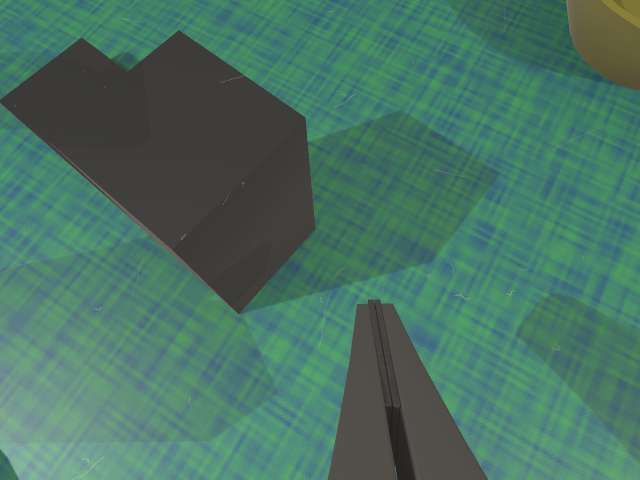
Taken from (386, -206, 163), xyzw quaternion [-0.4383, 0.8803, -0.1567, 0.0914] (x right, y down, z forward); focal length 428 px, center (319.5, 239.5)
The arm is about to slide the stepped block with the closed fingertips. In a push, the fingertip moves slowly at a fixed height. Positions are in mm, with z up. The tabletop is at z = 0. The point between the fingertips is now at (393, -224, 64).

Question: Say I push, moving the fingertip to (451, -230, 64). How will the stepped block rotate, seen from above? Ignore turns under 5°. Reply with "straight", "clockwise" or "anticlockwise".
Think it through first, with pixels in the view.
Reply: The push goes from (372, 326) to (256, 140).
In the view, it goes mostly up.
The center of mass is at (179, 173). Projected to the push's height, it's at (137, 110).
The push's line passes right of the center of mass.
Pushing up, right of the center of mass, turns it counterclockwise.
Answer: anticlockwise

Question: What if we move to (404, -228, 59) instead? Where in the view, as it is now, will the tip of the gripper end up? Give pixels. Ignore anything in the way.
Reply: (357, 284)

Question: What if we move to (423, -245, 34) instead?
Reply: (356, 227)

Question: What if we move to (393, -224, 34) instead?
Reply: (363, 343)

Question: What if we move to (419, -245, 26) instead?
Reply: (361, 244)

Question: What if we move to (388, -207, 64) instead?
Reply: (324, 390)
